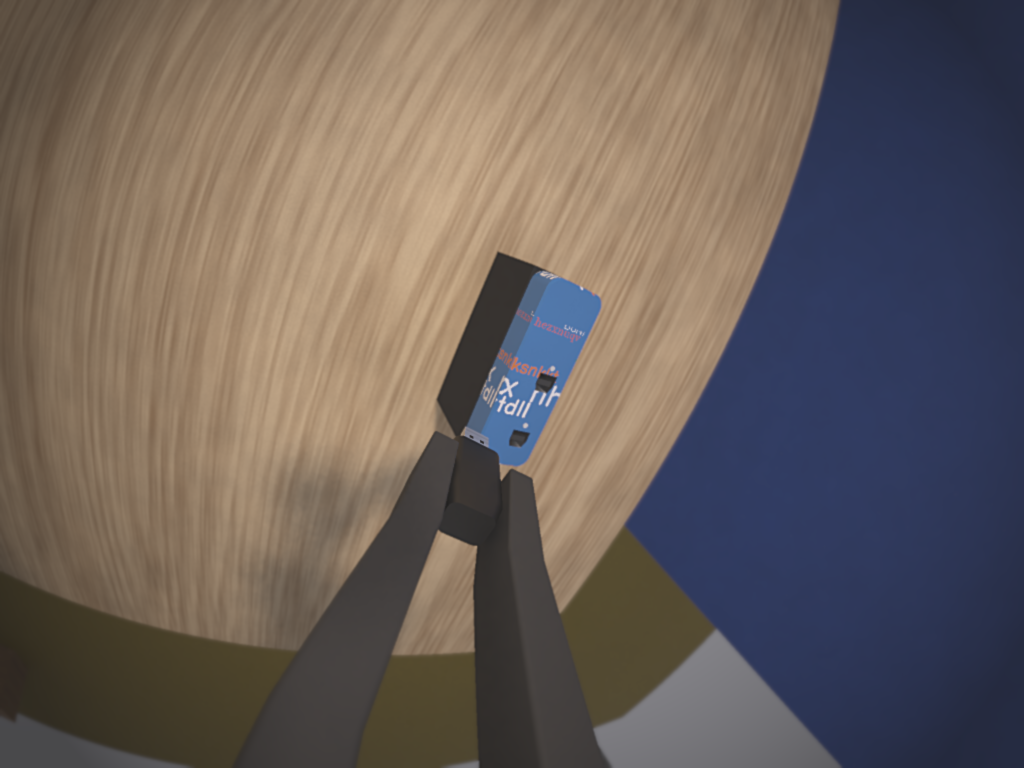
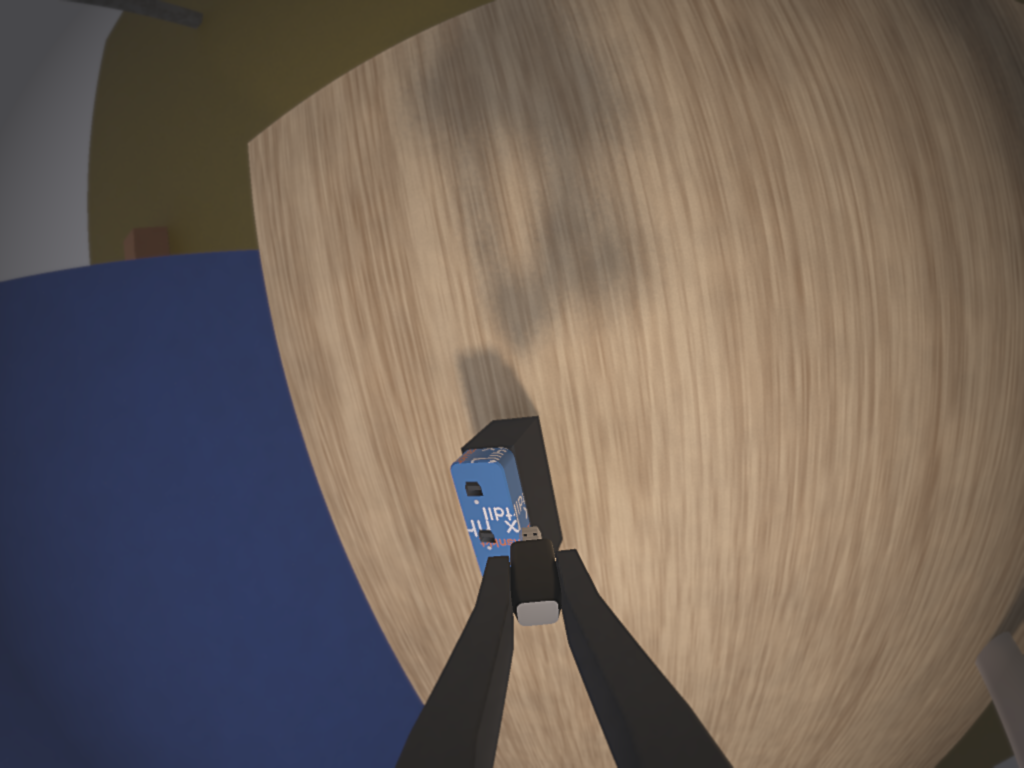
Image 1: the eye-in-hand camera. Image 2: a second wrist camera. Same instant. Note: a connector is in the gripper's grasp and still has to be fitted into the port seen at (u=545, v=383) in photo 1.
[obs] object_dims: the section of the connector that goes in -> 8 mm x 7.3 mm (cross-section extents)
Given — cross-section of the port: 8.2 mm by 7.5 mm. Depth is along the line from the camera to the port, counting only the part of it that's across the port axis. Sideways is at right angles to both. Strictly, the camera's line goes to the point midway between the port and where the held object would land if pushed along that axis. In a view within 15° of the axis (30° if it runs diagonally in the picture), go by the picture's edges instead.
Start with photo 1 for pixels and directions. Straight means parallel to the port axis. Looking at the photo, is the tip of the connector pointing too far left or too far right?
It's pointing too far right.
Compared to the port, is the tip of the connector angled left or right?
Right.
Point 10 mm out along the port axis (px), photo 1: [557, 394]
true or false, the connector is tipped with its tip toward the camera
false
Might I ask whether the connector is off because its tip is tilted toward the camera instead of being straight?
No
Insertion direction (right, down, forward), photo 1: [-0.38, -0.41, 0.83]
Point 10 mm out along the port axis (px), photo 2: [477, 548]
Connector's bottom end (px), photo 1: [471, 441]
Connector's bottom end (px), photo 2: [529, 534]
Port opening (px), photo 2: [486, 536]
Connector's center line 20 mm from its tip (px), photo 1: [469, 472]
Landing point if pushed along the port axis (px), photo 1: [451, 405]
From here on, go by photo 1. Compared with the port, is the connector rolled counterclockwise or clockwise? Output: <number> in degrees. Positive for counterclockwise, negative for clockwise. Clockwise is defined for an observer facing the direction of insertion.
-7
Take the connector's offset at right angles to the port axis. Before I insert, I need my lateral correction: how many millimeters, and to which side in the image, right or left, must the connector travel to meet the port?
32.3 mm, right
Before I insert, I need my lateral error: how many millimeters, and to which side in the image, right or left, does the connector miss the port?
32.3 mm, left
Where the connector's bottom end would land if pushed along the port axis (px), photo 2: [547, 502]
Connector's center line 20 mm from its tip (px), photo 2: [533, 566]
